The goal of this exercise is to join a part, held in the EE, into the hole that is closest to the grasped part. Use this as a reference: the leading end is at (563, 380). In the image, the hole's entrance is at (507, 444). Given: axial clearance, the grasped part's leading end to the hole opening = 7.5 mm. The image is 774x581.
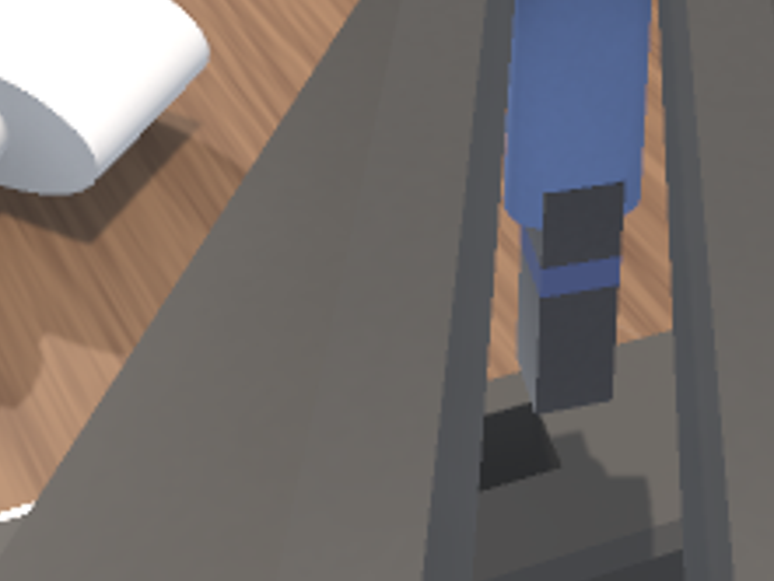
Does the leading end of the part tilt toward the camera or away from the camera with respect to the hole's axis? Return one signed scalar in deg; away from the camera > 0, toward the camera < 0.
-1.9
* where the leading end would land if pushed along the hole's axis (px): (562, 456)
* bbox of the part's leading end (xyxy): [515, 345, 612, 417]
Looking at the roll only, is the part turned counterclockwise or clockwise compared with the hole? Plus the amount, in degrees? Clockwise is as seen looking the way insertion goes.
clockwise, 4.3°
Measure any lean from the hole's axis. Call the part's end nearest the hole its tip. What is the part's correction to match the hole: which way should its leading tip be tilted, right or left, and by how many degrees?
Right, 1.5 degrees
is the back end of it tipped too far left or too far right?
right
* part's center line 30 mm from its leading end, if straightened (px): (568, 44)
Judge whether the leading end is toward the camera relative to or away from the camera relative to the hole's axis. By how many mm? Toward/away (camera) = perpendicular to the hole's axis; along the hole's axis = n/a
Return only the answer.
toward, 1.1 mm
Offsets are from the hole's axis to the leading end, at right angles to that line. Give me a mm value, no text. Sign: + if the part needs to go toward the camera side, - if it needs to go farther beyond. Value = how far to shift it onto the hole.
-1.1
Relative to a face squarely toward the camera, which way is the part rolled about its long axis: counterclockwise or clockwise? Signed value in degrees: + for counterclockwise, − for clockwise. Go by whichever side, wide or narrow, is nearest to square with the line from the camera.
17.3
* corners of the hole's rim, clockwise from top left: (453, 423), (534, 401), (562, 466), (478, 491)
